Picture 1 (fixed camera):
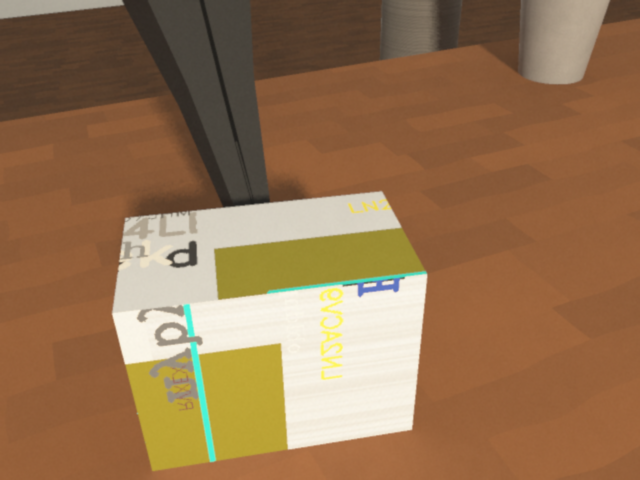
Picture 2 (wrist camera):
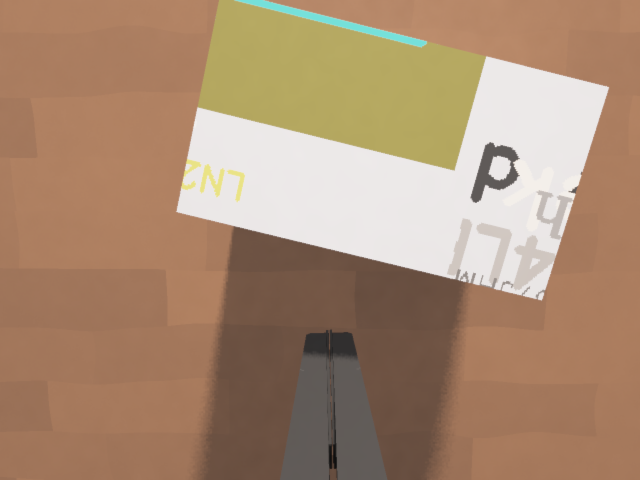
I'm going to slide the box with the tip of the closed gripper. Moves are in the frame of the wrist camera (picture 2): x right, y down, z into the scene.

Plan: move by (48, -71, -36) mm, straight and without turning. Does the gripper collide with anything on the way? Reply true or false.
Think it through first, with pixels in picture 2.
Path of the gripper's tip: (329, 344) to (552, 56)
Height above the table: 39 mm to 66 mm
After 28 mm, a finger hits the box at (410, 260).
Answer: true
